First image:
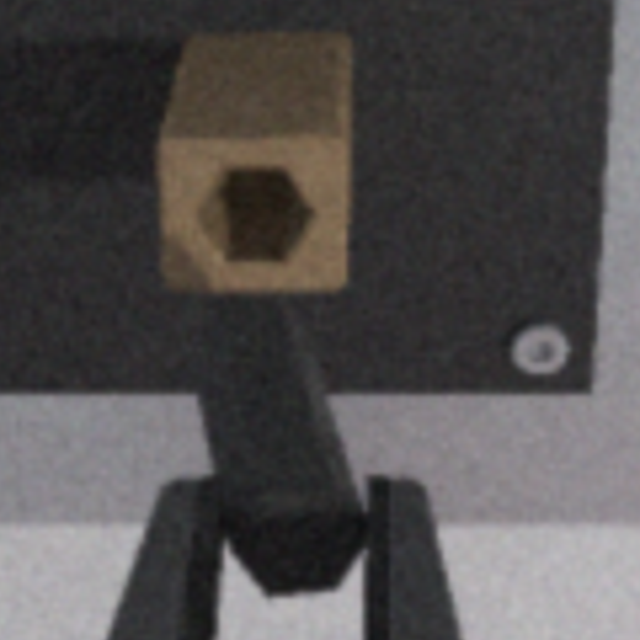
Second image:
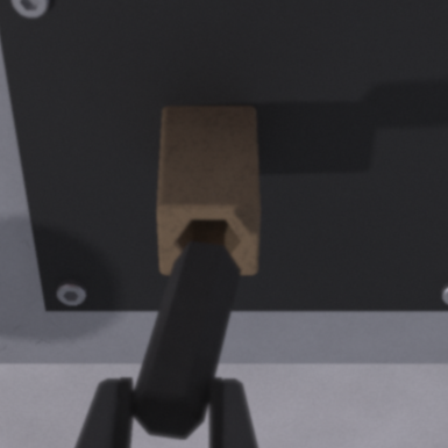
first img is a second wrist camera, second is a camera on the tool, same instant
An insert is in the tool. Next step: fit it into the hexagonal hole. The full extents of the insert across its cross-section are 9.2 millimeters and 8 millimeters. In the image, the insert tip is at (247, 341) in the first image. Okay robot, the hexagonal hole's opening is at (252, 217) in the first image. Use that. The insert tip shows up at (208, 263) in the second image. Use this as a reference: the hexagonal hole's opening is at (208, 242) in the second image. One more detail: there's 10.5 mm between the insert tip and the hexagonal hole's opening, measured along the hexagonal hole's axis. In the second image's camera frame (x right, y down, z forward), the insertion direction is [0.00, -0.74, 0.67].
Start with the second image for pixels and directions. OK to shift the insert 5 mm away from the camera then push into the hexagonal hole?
No. Tilt the insert's back end 10 deg right, pivoting on its tip. Then make that move, and push it straight in.
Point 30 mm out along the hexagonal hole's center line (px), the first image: (227, 411)
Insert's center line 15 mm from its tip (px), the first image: (274, 444)
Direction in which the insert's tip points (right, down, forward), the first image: [-0.18, -0.53, 0.83]
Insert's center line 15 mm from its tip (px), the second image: (186, 342)
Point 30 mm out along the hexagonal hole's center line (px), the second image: (207, 399)
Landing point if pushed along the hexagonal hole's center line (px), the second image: (208, 213)
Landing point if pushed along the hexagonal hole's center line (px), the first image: (255, 278)
